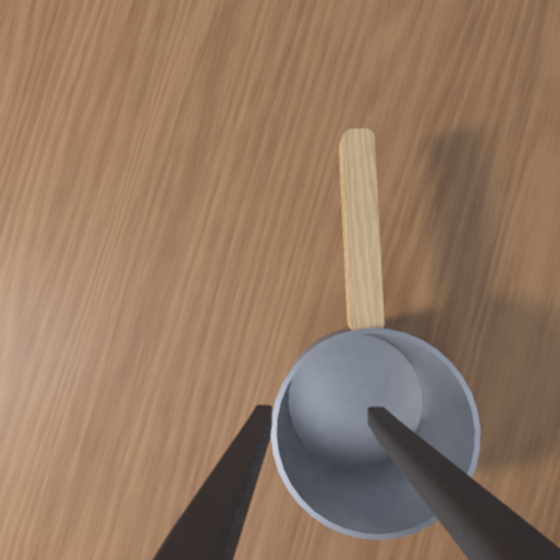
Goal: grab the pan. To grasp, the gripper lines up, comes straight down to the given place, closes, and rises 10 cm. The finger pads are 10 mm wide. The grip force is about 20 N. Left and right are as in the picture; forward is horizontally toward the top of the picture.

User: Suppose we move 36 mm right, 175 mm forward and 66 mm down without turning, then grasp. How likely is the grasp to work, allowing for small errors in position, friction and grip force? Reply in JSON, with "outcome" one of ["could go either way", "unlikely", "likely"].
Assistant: {"outcome": "unlikely"}

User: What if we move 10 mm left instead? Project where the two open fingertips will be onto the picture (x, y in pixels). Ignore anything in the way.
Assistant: (251, 414) and (346, 416)

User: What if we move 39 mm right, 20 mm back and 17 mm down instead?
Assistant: (349, 441) and (435, 443)

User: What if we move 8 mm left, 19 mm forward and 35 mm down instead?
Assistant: (262, 358) and (338, 359)

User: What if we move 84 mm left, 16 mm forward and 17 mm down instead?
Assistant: (119, 371) and (202, 372)

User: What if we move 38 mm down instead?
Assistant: (275, 390) and (351, 391)

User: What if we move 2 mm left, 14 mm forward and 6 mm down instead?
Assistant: (269, 381) and (360, 382)
